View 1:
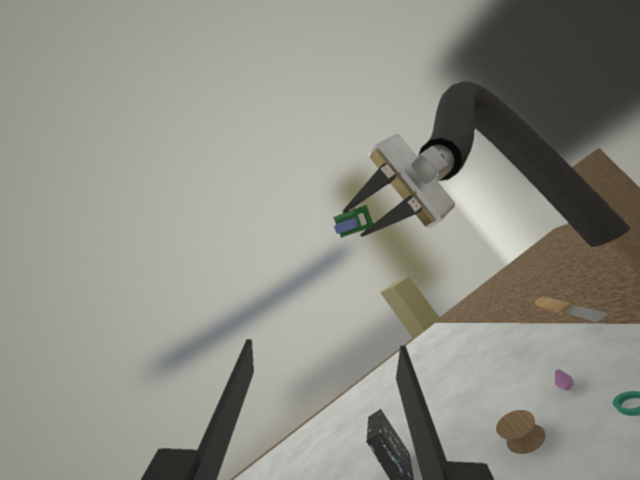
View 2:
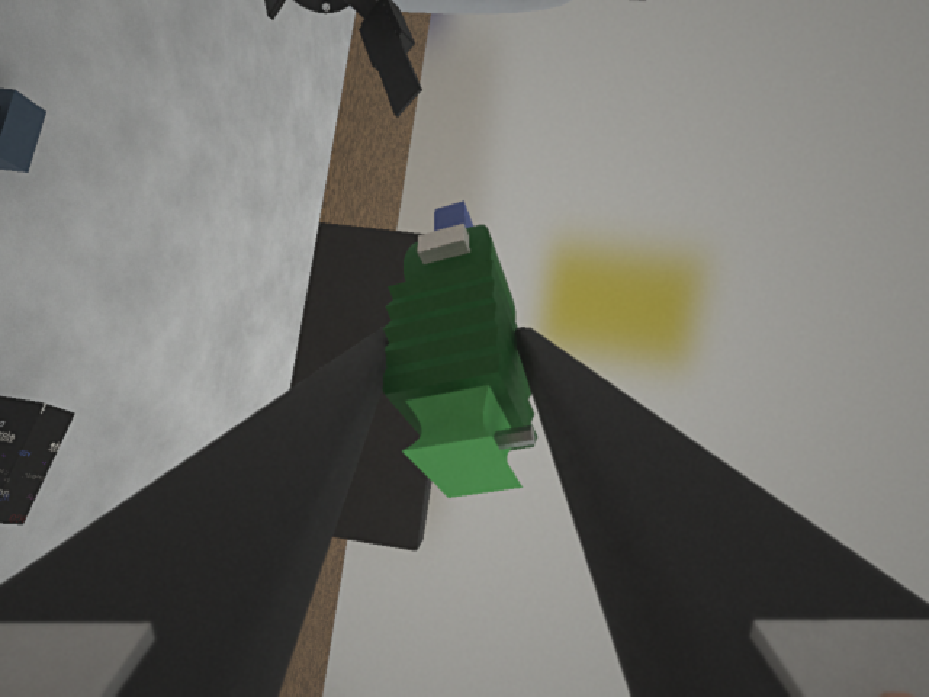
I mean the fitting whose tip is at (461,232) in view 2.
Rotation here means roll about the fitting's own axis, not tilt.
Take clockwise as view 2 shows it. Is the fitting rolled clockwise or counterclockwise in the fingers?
Counterclockwise
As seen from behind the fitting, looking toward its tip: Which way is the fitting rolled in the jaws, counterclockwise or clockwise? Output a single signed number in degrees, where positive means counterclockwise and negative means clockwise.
+18.8
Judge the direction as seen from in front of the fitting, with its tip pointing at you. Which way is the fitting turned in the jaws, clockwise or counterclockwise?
Clockwise
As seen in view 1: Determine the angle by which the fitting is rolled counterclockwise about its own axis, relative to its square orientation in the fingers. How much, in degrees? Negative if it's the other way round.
-18.8
